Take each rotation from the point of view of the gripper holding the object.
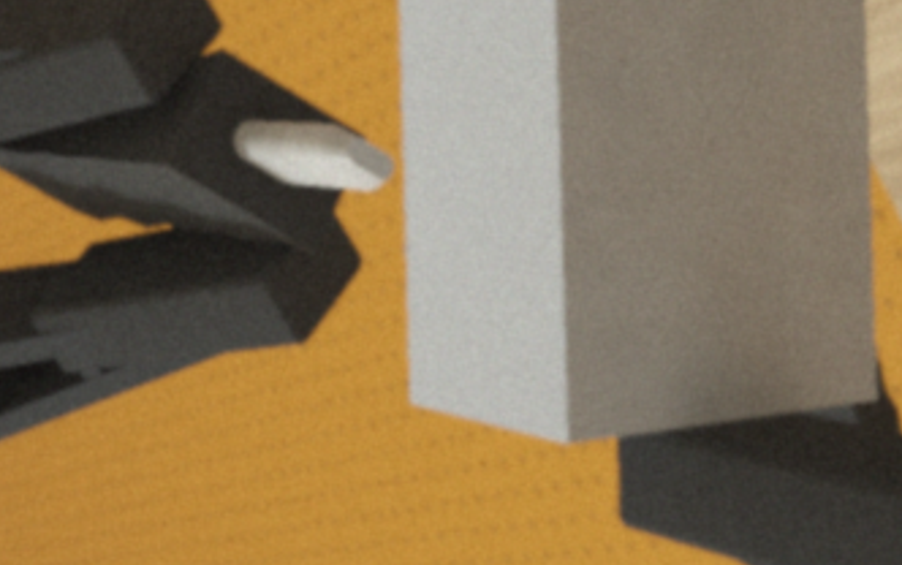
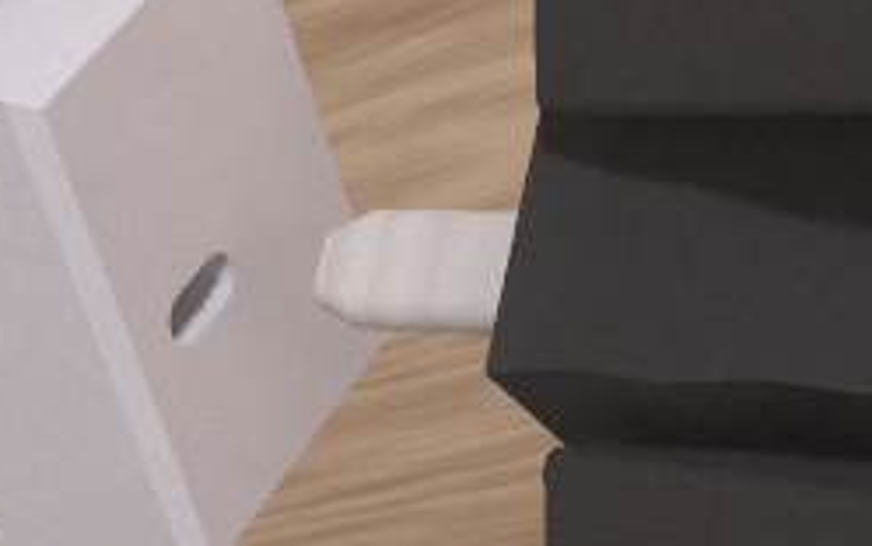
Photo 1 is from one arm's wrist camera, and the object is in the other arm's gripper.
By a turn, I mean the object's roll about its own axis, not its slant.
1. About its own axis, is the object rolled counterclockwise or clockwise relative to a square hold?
clockwise

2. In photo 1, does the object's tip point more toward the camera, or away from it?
toward
